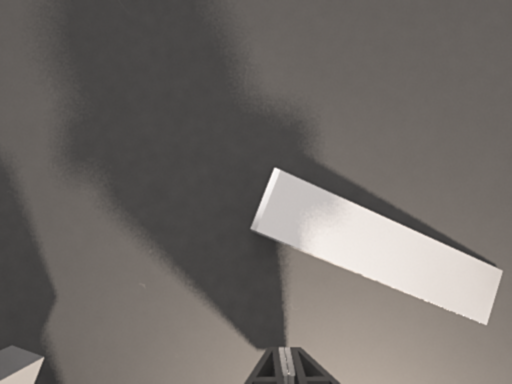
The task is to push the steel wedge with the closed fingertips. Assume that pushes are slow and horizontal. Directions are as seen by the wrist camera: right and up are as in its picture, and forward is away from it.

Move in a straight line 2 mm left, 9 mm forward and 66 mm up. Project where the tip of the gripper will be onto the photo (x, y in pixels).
(278, 184)

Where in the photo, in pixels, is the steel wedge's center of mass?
(349, 238)

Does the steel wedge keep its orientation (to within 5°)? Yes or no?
No

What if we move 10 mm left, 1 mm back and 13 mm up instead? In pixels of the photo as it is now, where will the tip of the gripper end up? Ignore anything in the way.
(255, 334)
